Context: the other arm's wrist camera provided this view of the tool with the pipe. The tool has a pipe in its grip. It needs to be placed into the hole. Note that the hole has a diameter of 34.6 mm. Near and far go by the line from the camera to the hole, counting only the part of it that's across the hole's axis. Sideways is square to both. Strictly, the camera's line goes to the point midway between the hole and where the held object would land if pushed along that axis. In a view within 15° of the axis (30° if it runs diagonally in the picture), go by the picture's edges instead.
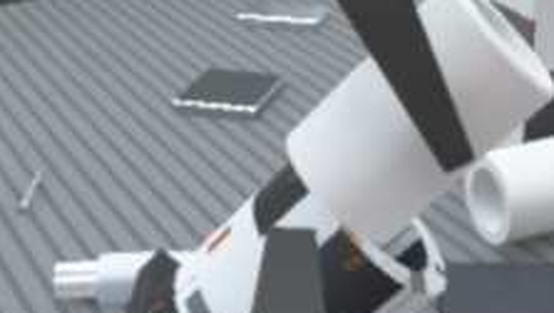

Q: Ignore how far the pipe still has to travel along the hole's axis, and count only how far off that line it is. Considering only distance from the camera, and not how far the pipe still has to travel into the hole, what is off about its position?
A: It is too close to the camera

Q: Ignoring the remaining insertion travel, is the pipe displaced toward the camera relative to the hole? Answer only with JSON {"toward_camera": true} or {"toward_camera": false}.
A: {"toward_camera": true}

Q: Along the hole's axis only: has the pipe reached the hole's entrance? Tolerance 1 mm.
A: yes

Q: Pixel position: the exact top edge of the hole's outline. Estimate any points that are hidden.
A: [330, 159]

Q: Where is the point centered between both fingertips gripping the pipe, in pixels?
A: [433, 108]

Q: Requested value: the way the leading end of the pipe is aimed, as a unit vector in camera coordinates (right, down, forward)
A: [-0.69, 0.59, 0.41]

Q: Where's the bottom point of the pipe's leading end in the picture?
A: [388, 240]

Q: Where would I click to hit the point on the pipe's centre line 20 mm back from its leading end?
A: [403, 128]

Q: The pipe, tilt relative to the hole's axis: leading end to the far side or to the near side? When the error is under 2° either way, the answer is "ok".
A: ok

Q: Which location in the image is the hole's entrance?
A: [378, 214]

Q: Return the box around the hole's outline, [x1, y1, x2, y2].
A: [326, 158, 429, 271]

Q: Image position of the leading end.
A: [340, 186]

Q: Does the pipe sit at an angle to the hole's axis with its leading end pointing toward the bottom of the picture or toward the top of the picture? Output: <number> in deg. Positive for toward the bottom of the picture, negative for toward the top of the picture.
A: 0

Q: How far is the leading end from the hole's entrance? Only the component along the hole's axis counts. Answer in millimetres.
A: 0 mm

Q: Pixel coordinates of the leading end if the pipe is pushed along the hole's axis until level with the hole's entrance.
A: [339, 187]
